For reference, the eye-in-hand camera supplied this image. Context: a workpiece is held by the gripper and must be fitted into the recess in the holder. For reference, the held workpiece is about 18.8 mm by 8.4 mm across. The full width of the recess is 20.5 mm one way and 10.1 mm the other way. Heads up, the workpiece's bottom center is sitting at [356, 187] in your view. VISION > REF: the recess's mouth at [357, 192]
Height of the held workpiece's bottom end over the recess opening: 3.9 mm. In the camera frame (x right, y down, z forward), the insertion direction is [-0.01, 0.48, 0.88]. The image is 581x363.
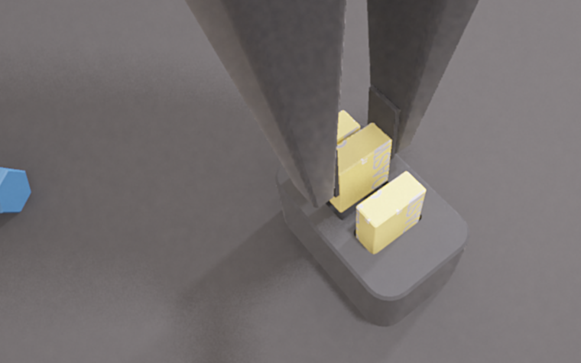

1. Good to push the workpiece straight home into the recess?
Yes. It's lined up and straight, so guide it straight in.
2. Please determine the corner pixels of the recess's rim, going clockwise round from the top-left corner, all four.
[322, 199], [372, 165], [392, 186], [342, 222]
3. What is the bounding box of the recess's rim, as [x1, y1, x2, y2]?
[322, 165, 392, 222]
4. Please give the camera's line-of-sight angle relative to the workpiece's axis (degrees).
32
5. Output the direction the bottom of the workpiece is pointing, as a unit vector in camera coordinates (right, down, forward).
[-0.01, 0.49, 0.87]
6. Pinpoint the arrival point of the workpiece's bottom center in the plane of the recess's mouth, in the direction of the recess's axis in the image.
[356, 193]
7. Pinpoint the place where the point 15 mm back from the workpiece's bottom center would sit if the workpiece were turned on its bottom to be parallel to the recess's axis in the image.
[356, 159]
